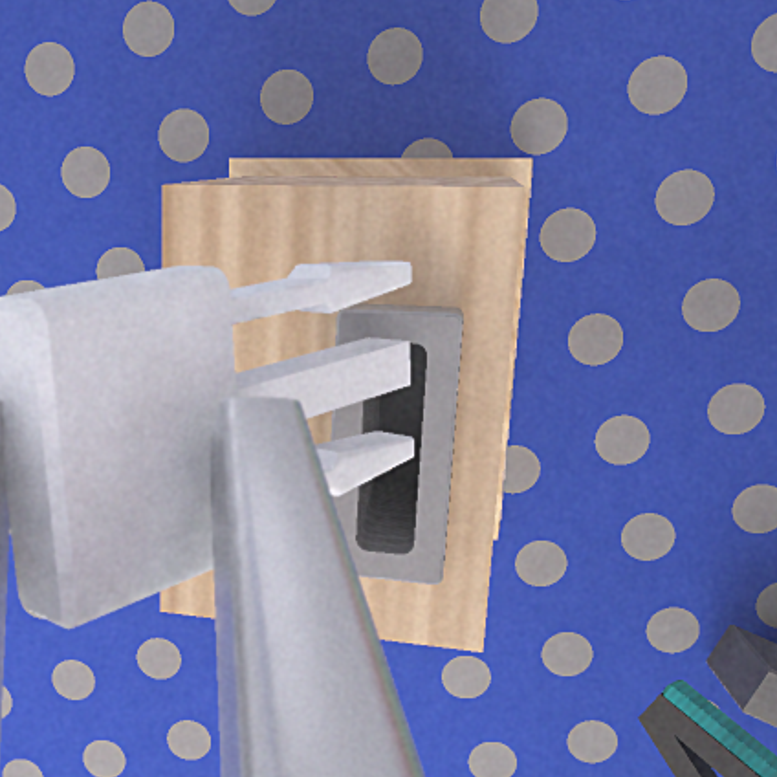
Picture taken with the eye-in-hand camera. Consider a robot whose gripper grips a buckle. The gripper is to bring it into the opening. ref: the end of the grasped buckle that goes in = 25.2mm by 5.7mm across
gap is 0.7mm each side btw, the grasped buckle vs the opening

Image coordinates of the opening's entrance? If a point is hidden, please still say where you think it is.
[390, 450]
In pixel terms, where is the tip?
[392, 360]
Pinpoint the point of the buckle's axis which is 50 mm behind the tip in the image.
[39, 464]
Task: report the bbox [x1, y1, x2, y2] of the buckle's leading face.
[369, 260, 414, 458]
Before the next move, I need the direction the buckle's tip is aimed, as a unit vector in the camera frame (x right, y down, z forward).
[0.76, -0.22, 0.61]
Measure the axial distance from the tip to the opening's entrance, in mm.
4.5 mm
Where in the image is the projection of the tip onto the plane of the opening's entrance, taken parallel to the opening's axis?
[394, 353]
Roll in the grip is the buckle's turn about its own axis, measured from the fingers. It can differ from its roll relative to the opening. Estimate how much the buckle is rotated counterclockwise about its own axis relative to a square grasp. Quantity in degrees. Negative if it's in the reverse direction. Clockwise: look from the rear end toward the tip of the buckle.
8
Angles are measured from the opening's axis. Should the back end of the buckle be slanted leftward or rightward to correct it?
It should be slanted rightward.
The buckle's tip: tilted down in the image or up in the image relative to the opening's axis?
Up
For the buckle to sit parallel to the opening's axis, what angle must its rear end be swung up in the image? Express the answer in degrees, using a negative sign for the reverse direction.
3
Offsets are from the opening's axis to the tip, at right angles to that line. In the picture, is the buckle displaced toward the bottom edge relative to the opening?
No
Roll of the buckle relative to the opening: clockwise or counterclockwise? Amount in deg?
Counterclockwise, 4°
